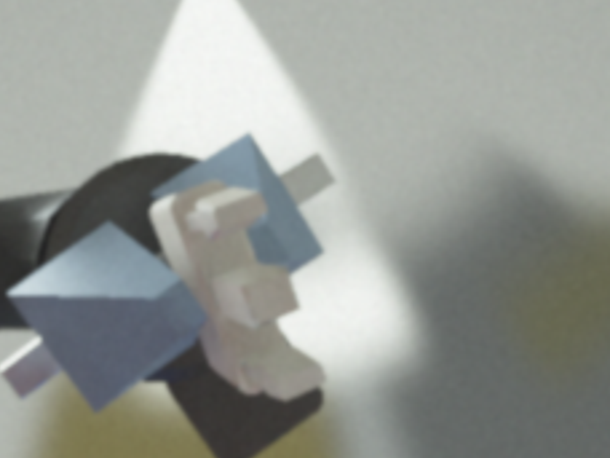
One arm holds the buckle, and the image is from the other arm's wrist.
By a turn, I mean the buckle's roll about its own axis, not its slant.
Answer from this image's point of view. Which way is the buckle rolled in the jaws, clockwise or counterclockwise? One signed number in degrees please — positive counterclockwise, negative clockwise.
-12
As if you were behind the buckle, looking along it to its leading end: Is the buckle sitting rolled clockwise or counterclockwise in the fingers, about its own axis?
Counterclockwise
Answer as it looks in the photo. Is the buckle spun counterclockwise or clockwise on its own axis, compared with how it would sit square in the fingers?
Clockwise
